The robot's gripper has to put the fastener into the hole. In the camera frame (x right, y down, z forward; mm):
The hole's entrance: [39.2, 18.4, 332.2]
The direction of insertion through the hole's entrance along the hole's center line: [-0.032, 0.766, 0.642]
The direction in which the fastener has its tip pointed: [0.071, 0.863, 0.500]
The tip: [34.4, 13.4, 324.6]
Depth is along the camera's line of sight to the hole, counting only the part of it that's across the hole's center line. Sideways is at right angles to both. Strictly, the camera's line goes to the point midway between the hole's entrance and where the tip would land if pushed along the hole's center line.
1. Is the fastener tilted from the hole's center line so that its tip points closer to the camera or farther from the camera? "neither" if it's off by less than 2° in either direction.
closer
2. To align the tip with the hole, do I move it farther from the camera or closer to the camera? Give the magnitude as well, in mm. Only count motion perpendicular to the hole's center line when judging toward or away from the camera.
farther, 3.5 mm
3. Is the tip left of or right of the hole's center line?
left
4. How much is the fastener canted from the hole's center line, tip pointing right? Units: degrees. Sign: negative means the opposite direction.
+8
